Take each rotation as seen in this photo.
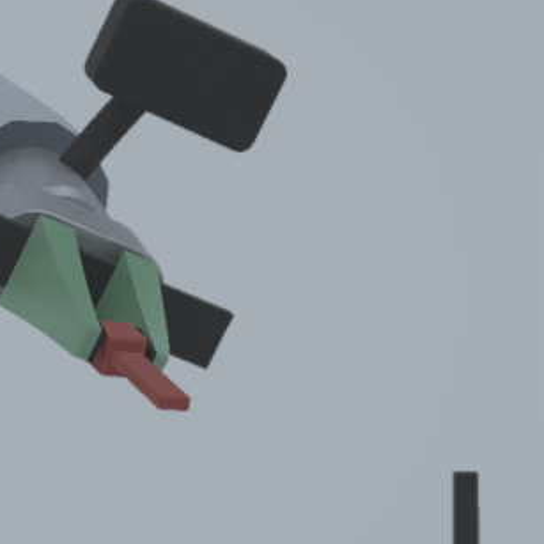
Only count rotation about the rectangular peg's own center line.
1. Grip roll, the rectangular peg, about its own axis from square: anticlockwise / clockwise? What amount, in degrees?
anticlockwise, 17 degrees
